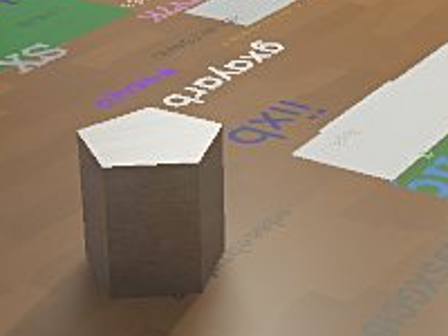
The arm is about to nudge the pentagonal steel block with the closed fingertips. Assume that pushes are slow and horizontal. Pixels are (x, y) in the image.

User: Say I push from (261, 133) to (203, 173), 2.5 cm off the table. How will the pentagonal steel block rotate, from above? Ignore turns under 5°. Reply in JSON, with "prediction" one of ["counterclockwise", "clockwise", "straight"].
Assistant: {"prediction": "clockwise"}
